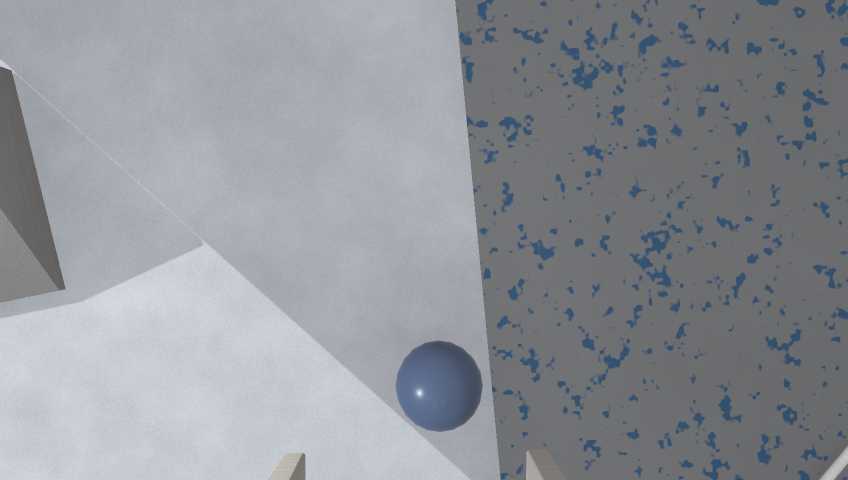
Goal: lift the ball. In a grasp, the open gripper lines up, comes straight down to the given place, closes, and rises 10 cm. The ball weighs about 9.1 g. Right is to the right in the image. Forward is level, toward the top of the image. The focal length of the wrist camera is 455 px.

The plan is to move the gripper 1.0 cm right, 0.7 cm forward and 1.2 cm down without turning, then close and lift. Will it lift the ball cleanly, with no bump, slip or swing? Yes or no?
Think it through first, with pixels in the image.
Open fingertips: [342, 429] and [547, 427]
Their height above the table: 1.8 cm
Way in: clear.
The fingers overlap it by 1.0 cm from their tips.
They only catch its edge, so the first finger pushes it aside.
Answer: No

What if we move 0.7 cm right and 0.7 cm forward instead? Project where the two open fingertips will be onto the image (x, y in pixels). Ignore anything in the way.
[325, 448] and [546, 446]

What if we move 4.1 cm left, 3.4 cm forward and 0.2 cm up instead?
[172, 367] and [401, 365]
